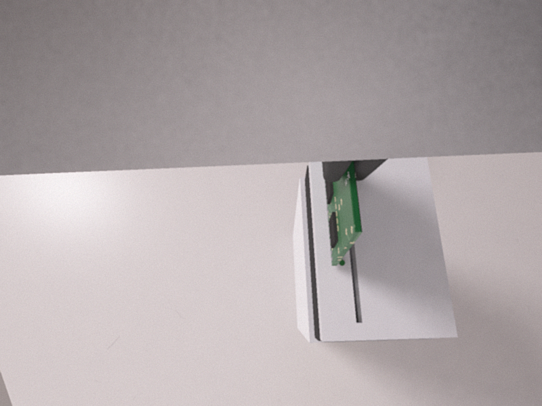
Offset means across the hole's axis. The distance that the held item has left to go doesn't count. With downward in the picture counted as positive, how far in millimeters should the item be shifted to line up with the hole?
+17.4 mm

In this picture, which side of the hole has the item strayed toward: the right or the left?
It has strayed toward the left.

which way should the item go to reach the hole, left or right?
right

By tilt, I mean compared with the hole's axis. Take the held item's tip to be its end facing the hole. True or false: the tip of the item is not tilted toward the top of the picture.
True

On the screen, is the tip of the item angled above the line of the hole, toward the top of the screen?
No
